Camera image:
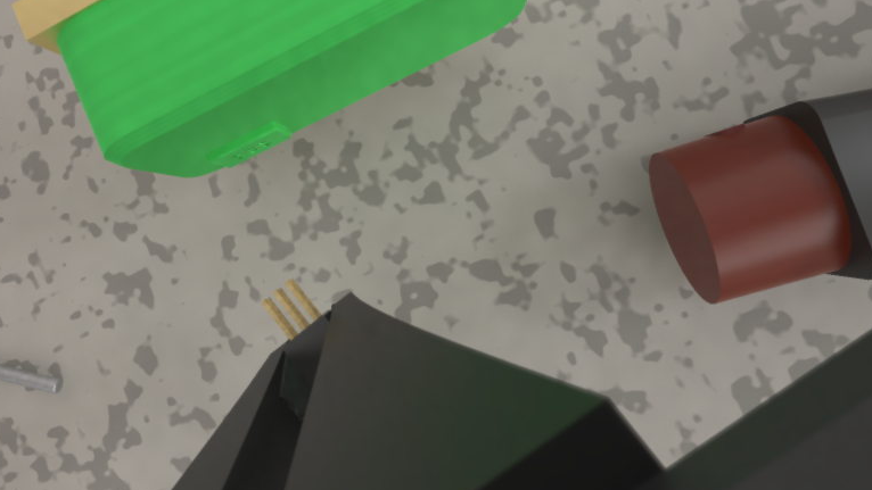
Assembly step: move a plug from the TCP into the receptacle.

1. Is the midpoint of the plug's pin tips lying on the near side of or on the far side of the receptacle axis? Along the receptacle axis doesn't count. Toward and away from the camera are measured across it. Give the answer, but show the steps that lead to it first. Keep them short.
Tip at (276, 290), receptacle at (252, 150)
Gap along the axis ≈ 22.3 mm
Pushed straight in, it lands at (223, 167)
Its miss has a component of 4.8 px to the far side
Scale that way ≈ 1.35 px/mm
Offset = 4.8 / 1.35 = 3.6 mm
Final answer: far side
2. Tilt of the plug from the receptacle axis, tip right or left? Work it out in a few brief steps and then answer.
Tip at (276, 290)
10 mm back along its center line: (314, 338)
If it were straight, that would be at (301, 346)
The difference has a component of 15.4 px right
At about 6.22 px/mm, that's 15.4 / 6.22 = 2.5 mm
Its rear end leans asin(2.5 / 10) = 14° that way, so its tip points left
Final answer: left
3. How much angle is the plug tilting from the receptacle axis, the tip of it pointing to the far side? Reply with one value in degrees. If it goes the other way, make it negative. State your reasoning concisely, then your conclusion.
If it were straight, the plug would be seen about 89° from end-on
It's seen about 86° from end-on
Its rear end leans 89 - 86 = 3° to the near side, so its tip points to the far side
Final answer: 3
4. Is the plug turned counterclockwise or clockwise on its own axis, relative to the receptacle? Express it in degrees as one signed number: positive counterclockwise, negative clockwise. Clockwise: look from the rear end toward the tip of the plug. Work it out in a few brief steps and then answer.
Across its tip, its midline runs from (263, 301) to (290, 279)
Matched to the receptacle, that would run from (263, 301) to (290, 279)
So it's rolled about 0°
Final answer: 0
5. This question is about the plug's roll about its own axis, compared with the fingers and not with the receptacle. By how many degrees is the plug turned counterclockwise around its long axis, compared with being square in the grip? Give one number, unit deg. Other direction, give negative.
0
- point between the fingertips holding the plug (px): (328, 340)
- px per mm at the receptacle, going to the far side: 1.4
